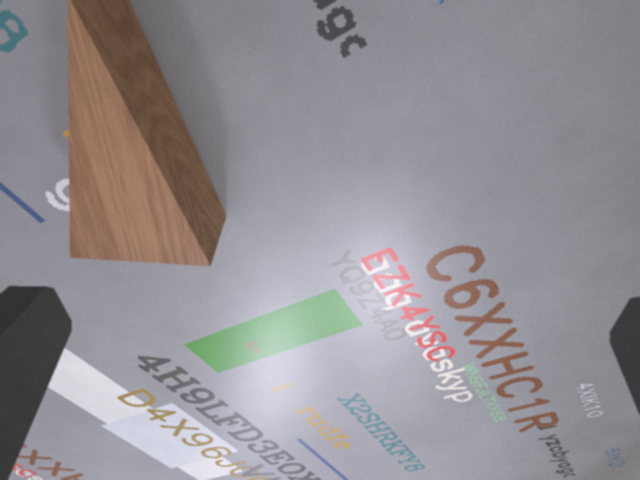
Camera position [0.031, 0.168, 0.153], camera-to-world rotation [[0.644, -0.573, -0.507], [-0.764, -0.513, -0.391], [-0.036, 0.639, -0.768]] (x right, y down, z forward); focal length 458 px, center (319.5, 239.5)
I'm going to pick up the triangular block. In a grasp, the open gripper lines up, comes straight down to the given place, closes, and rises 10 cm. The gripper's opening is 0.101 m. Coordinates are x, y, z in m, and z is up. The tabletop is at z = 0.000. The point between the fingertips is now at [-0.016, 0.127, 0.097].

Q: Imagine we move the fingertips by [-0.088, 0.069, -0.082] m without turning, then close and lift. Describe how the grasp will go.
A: A finger hits the triangular block on the way in.

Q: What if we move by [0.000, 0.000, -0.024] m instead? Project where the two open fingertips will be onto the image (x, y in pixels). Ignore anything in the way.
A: [113, 224] and [567, 229]

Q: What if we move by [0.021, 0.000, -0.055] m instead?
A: [193, 102] and [599, 103]

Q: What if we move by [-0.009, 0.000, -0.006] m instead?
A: [62, 302] and [560, 312]

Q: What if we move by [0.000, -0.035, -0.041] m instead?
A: [251, 252] and [614, 258]
